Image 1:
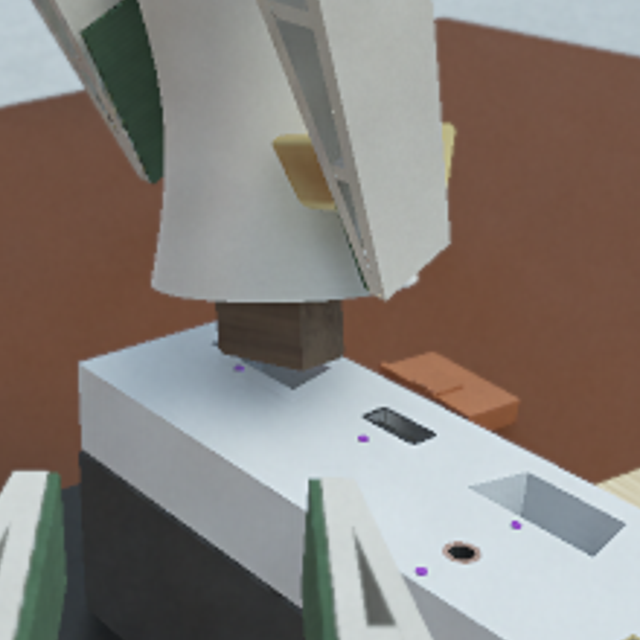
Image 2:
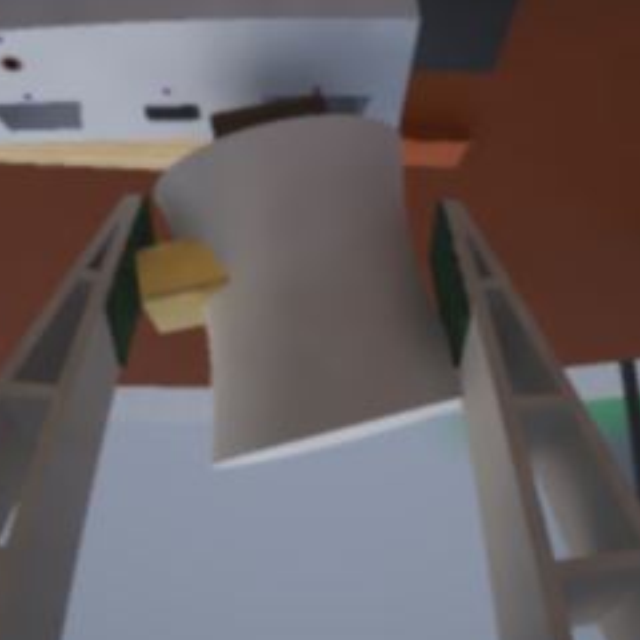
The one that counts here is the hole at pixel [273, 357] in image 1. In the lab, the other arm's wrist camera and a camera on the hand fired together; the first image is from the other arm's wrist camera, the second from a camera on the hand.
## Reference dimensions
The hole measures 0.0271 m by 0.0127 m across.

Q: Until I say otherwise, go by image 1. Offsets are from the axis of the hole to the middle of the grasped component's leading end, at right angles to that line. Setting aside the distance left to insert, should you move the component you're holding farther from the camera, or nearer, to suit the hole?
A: Farther

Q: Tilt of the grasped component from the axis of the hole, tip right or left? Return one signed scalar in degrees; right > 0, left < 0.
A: 5.6

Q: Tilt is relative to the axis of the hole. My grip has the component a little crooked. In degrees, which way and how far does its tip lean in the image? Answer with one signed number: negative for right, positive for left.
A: -5.6°

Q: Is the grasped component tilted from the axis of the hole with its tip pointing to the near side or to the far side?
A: near side

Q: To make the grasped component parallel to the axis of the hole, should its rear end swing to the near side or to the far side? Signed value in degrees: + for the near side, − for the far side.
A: 13.2
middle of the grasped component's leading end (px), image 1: (284, 356)
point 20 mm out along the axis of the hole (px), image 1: (277, 266)
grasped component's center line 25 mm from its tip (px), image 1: (277, 226)
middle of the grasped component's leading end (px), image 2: (265, 116)
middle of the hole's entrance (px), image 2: (316, 111)
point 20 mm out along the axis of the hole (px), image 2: (317, 180)
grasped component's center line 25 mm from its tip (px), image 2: (290, 211)
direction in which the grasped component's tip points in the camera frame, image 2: [-0.25, -0.88, 0.39]
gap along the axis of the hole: 7 mm
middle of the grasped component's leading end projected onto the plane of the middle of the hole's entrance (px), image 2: (266, 92)
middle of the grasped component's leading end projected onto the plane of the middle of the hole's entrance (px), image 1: (283, 389)
